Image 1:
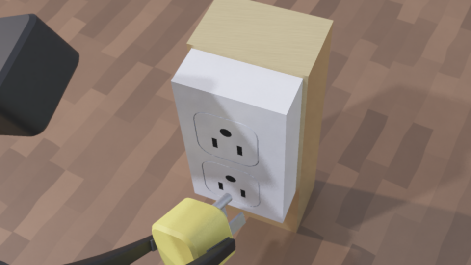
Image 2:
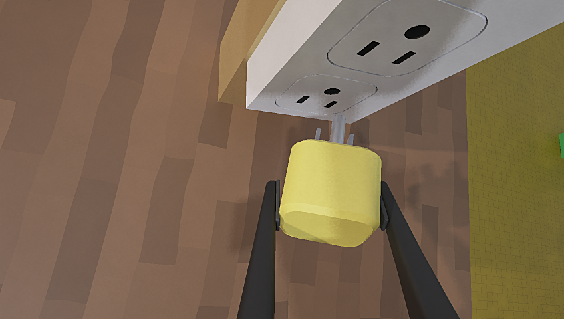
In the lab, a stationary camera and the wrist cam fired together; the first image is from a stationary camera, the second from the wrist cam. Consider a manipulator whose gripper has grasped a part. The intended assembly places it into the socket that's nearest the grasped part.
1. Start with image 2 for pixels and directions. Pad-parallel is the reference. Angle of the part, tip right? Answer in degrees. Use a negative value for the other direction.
10.2

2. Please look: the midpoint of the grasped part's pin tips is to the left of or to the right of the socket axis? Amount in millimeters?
4.4 mm right

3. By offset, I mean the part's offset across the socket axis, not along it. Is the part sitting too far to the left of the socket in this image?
No

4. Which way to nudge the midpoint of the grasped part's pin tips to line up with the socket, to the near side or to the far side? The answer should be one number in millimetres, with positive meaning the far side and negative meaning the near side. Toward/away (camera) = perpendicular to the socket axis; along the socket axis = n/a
-2.8

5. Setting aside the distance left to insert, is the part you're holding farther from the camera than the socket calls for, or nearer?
Farther

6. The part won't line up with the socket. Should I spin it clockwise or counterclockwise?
Spin it 23.0° clockwise.

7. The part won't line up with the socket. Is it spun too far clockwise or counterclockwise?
It's spun 23.0° too far counterclockwise.

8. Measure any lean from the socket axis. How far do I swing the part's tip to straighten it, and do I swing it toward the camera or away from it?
20.2°, toward the camera
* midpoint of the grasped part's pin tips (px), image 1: [232, 205]
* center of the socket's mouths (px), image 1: [231, 184]
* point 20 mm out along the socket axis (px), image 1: [215, 217]
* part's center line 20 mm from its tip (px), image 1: [205, 229]
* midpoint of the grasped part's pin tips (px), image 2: [336, 127]
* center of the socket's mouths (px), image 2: [323, 97]
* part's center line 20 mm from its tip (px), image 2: [331, 173]
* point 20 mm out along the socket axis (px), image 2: [325, 148]
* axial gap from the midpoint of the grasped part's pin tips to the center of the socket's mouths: 11.2 mm
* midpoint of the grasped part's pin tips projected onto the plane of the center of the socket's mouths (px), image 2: [335, 99]
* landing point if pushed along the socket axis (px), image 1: [240, 187]
